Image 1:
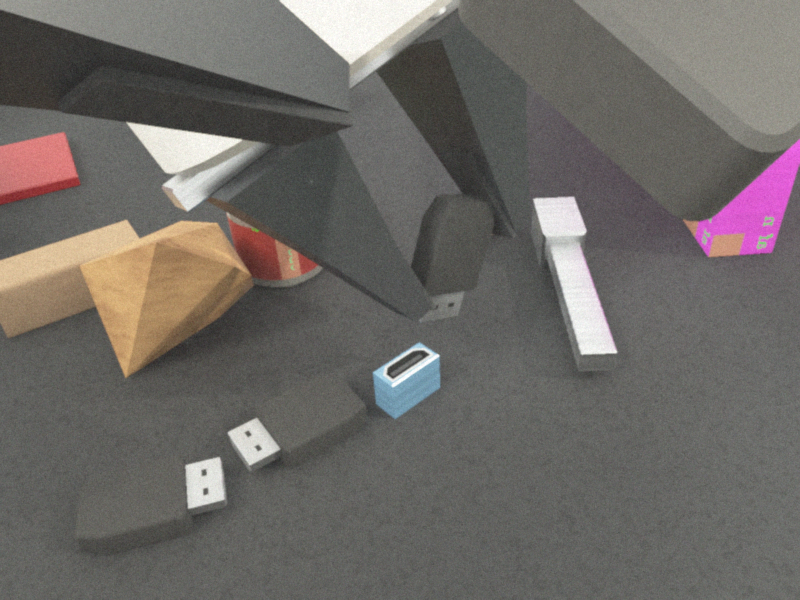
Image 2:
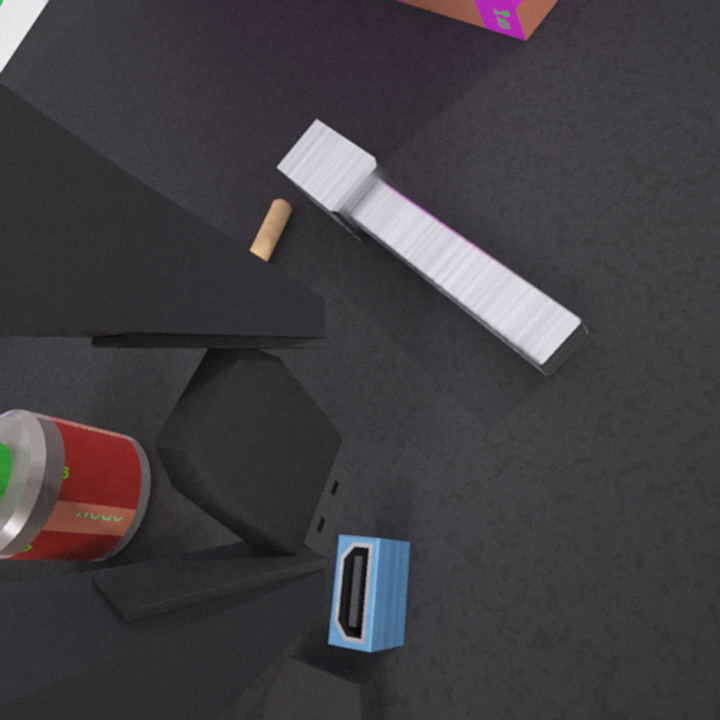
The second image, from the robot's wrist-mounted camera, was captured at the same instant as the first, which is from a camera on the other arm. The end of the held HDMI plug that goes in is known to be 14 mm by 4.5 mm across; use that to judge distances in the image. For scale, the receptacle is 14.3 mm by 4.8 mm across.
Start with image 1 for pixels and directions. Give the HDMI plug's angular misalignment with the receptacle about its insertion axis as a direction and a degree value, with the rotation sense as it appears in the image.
clockwise 4 deg
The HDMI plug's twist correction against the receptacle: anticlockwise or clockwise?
The twist correction is anticlockwise.
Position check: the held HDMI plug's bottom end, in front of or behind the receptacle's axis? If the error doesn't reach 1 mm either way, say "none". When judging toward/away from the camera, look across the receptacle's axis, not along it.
Behind
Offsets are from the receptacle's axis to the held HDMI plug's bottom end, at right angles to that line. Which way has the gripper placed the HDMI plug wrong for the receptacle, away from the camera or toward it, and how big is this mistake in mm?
Away from the camera, 8 mm.
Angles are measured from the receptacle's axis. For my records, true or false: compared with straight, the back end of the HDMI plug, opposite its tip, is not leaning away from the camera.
False
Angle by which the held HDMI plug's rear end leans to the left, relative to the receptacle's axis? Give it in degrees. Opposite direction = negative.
-15
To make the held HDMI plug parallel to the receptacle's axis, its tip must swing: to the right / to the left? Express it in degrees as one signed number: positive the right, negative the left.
15
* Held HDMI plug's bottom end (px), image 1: x=434, y=316
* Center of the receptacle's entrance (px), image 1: x=406, y=362
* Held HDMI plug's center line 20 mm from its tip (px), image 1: x=451, y=250
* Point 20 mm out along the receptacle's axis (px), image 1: x=402, y=306
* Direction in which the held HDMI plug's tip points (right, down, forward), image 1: [-0.21, 0.89, 0.41]
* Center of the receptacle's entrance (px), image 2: x=353, y=590
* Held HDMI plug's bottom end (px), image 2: x=328, y=516
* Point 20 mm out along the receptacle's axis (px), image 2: x=283, y=592
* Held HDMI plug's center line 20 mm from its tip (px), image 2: x=263, y=453
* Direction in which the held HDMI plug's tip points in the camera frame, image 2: [0.41, 0.62, 0.67]
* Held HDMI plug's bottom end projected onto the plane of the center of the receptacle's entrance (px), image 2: x=358, y=521
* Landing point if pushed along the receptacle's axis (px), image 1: x=435, y=343
